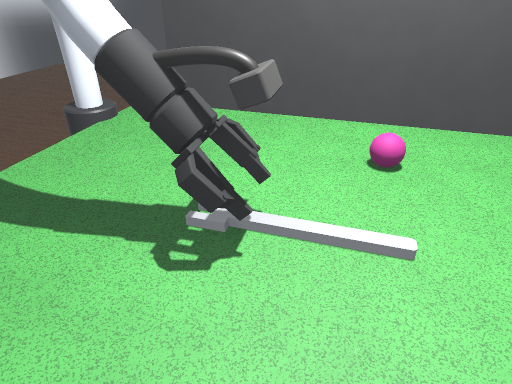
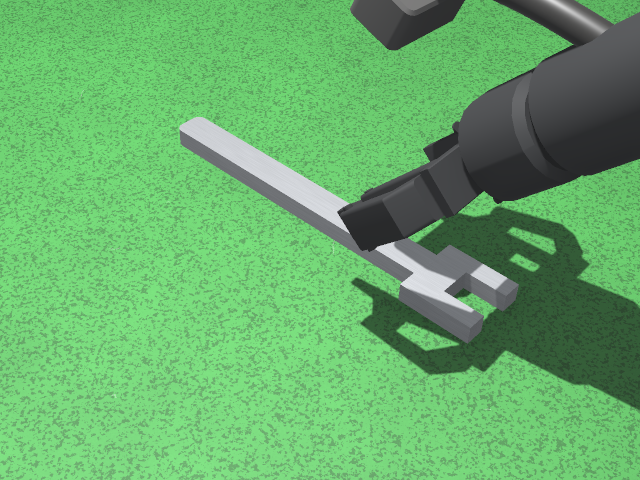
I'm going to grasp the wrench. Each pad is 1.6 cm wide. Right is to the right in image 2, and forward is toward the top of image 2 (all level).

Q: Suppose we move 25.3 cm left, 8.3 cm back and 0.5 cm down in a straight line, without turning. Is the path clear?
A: No
